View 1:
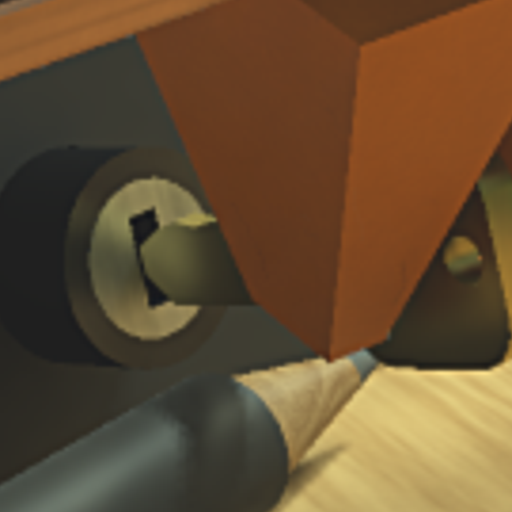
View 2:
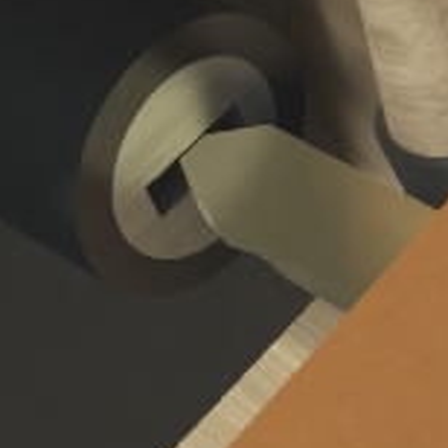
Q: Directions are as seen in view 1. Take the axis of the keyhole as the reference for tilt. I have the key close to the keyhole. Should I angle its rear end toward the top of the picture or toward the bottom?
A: Bottom
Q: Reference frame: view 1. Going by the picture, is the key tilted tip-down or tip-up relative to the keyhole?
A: tip-down
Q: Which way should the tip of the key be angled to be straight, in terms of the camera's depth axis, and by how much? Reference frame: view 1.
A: Away from the camera, 1.7°
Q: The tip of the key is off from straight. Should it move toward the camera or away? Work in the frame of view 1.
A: away
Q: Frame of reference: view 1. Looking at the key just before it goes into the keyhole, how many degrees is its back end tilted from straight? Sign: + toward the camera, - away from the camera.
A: -1.7°
